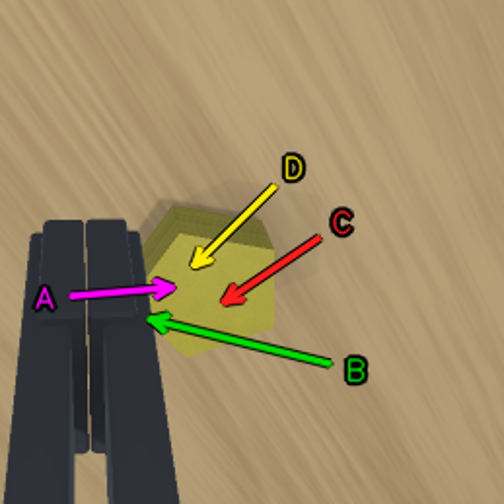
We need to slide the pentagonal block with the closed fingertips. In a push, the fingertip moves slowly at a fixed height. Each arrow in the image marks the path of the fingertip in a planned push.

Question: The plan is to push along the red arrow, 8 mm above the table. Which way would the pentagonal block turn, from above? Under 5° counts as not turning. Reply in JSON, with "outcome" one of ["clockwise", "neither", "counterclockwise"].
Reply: {"outcome": "clockwise"}
